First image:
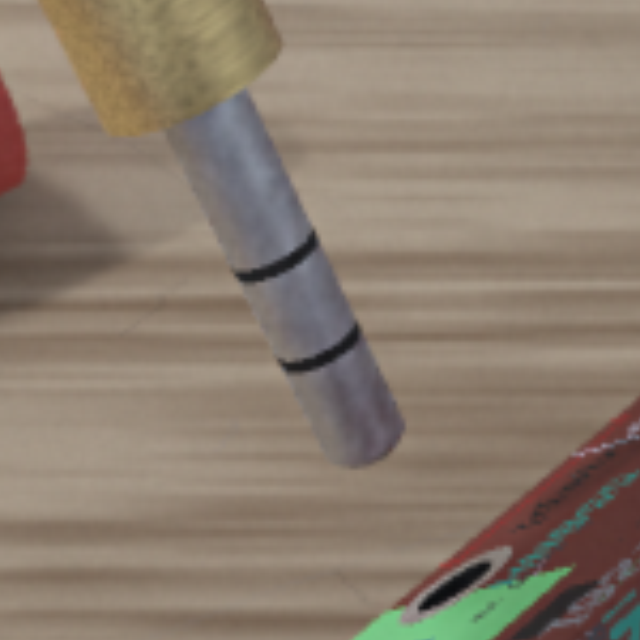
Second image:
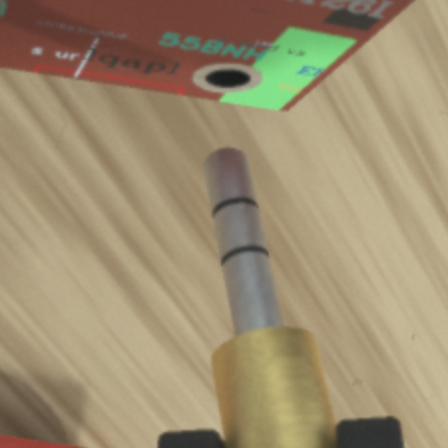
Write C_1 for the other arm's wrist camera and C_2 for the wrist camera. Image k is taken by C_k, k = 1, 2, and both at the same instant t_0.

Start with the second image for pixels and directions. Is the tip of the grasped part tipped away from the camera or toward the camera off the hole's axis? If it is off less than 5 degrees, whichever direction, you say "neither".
away

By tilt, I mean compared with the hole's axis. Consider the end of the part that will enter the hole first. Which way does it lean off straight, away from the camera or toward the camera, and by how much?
Away from the camera, 16°
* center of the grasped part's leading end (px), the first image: (371, 450)
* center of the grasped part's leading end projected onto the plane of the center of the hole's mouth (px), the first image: (457, 583)

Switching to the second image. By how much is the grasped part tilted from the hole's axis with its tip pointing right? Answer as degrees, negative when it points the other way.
-9

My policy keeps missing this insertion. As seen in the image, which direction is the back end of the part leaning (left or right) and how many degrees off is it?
Right, 9 degrees
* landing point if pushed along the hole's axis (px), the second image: (224, 78)
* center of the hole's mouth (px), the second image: (227, 78)
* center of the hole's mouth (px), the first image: (455, 586)
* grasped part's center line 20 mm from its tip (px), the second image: (249, 281)
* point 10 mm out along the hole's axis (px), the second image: (228, 143)
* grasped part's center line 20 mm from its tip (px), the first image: (255, 214)
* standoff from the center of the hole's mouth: 12 mm
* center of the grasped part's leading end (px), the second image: (224, 156)
